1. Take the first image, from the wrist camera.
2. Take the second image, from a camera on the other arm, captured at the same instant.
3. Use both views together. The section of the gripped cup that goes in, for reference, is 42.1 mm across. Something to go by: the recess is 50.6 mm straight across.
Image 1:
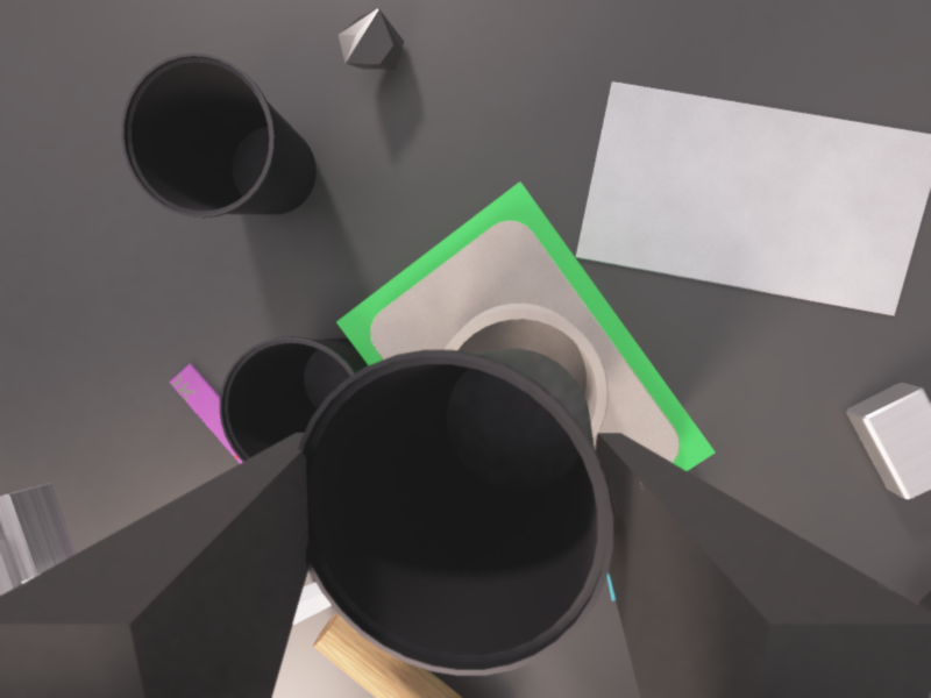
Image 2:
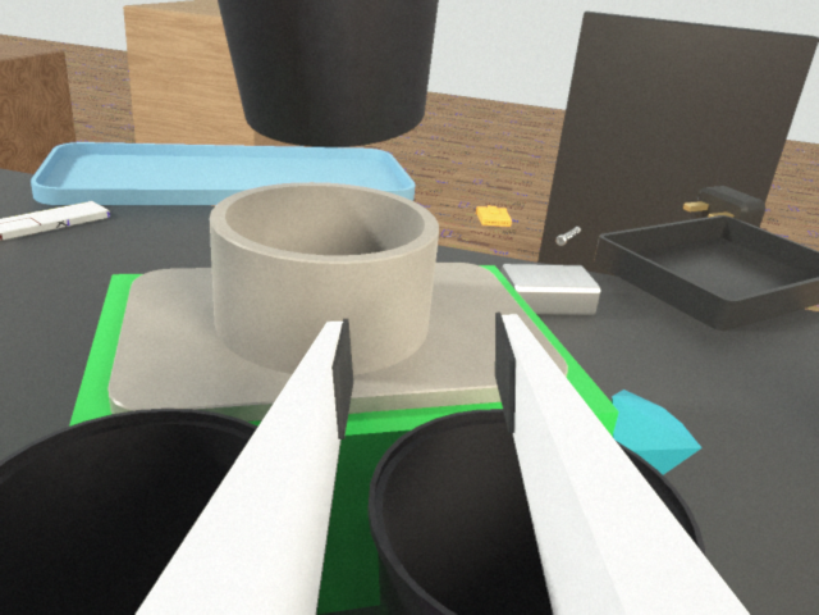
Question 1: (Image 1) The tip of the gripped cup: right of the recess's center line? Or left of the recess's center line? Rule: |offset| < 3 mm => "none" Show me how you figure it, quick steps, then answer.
Tip at (515,421), recess at (519,395)
Gap along the axis ≈ 27.2 mm
Pushed straight in, it lands at (515,401)
Its miss has a component of 4.1 px left
Scale that way ≈ 3.04 px/mm
Offset = 4.1 / 3.04 = 1.3 mm
Answer: none

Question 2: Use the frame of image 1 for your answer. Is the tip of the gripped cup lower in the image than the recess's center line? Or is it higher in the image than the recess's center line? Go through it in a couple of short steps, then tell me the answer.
Tip at (515,421), recess at (519,395)
Gap along the axis ≈ 27.2 mm
Pushed straight in, it lands at (515,401)
Its miss has a component of 6.2 px down in the image
Scale that way ≈ 2.97 px/mm
Offset = 6.2 / 2.97 = 2.1 mm
Answer: lower

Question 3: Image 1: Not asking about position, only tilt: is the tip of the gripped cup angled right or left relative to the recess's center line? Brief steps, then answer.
Tip at (515,421)
50 mm back along its center line: (469,479)
If it were straight, that would be at (515,482)
The difference has a component of 46.2 px left
At about 4.95 px/mm, that's 46.2 / 4.95 = 9.3 mm
Its back end leans asin(9.3 / 50) = 11° that way, so its tip points right
Answer: right
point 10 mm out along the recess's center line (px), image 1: (519,401)
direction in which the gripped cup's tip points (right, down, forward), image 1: [0.27, -0.12, 0.96]
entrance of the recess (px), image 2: (326,216)
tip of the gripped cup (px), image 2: (335,110)
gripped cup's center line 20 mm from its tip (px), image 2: (331,21)
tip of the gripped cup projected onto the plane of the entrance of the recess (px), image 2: (331,219)

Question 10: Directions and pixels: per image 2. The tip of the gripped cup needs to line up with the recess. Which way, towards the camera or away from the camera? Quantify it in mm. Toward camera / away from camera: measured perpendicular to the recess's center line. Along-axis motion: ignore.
away, 2.2 mm

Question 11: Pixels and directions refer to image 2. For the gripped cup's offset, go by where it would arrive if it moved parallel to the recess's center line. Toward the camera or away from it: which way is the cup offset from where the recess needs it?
Toward
